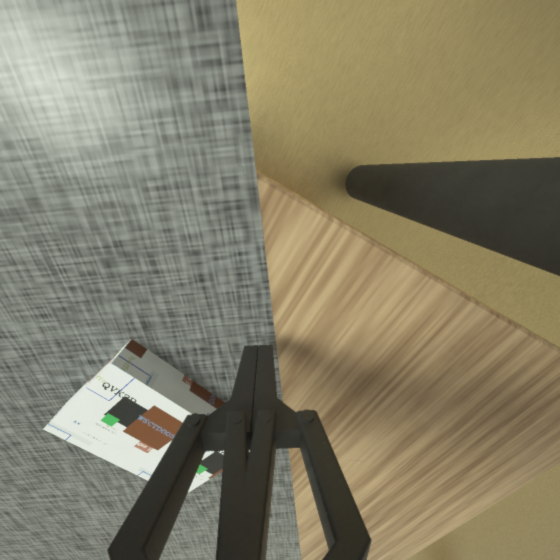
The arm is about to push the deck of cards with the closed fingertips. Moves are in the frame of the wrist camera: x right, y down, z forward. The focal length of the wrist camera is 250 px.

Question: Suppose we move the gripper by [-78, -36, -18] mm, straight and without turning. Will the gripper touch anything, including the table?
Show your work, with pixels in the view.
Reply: Path of the gripper's tip: [258, 352] to [84, 284]
Height above the table: 13 mm to 13 mm
Nothing is in the way.
Answer: No

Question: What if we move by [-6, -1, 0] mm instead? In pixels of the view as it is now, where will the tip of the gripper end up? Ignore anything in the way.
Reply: [247, 350]

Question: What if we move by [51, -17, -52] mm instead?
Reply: [405, 348]
